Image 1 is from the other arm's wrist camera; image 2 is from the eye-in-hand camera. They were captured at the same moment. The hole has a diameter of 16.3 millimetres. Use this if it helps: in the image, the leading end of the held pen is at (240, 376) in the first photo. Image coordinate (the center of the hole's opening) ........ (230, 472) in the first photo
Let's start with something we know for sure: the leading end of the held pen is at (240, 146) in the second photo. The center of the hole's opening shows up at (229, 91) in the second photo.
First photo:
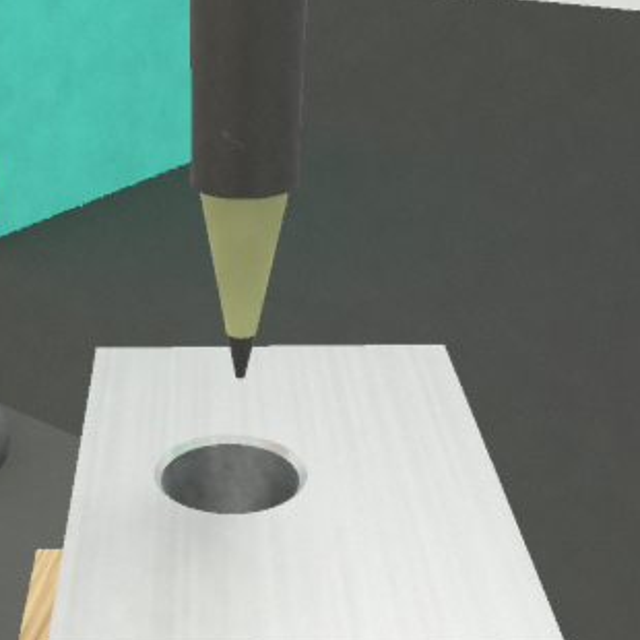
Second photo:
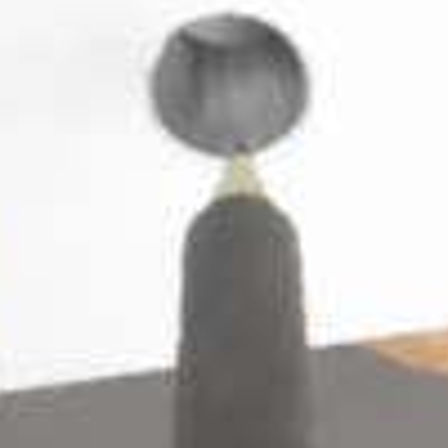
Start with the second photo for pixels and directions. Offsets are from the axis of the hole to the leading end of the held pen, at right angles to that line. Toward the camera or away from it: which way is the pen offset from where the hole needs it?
Away
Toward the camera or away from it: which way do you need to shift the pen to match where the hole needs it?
Toward
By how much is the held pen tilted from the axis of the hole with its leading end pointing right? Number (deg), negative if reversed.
0
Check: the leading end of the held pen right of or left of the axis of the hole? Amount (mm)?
right, 1.1 mm
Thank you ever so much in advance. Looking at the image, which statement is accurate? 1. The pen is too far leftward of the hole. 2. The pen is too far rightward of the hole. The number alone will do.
2
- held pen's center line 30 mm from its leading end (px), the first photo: (246, 95)
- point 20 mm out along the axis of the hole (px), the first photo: (233, 312)
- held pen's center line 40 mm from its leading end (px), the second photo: (243, 355)
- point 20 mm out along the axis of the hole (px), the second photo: (228, 174)
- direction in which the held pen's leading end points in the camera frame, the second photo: [0.00, -0.34, 0.94]
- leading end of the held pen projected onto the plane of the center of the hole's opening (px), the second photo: (239, 98)
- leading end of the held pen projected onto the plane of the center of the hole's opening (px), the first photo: (238, 467)
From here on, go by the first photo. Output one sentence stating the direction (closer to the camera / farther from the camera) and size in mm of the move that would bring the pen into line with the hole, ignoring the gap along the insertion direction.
Move it 1.0 mm closer to the camera.
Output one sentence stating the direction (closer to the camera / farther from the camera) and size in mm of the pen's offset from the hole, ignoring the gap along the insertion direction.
The pen is 1.0 mm farther from the camera.
